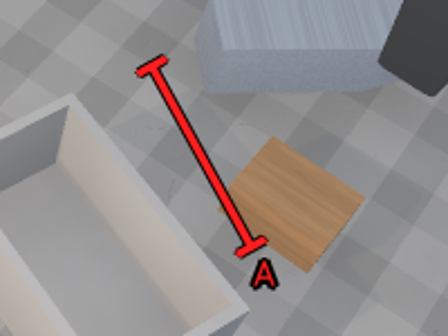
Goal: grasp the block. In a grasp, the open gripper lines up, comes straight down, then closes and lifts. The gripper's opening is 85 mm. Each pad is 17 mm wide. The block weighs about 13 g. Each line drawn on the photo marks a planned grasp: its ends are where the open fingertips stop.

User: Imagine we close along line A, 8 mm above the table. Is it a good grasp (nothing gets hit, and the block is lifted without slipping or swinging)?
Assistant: No.
